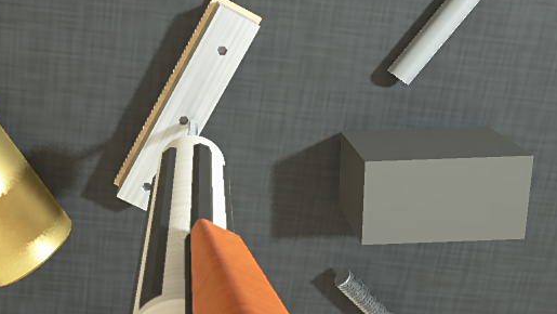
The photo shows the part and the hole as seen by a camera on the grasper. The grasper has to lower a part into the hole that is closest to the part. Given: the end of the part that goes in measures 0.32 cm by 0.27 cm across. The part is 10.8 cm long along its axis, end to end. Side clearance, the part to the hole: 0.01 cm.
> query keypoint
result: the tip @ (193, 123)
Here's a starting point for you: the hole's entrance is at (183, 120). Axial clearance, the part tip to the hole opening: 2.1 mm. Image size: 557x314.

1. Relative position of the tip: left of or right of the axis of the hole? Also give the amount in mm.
right, 3.2 mm
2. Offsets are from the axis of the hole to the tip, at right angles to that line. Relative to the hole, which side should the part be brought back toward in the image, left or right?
Left
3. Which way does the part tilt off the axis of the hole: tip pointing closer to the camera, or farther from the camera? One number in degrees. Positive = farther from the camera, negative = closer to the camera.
-3
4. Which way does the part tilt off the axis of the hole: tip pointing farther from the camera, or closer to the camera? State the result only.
closer
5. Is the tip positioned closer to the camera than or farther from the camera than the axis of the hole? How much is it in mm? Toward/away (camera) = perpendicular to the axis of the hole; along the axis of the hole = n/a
farther, 0.4 mm
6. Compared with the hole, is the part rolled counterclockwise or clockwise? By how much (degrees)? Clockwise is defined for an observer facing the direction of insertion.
Unclear from this view: probably between 17° clockwise and 12° counterclockwise. I'd look again from closer, or from another side.
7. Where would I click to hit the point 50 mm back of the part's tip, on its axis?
(190, 194)
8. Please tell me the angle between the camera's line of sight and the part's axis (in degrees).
22°
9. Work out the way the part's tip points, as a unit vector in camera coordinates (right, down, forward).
[0.04, -0.30, 0.95]
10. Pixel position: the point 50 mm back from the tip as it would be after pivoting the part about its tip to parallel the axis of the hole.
(199, 183)
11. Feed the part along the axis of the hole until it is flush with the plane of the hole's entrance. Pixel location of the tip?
(193, 121)
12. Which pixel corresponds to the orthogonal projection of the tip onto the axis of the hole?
(183, 122)
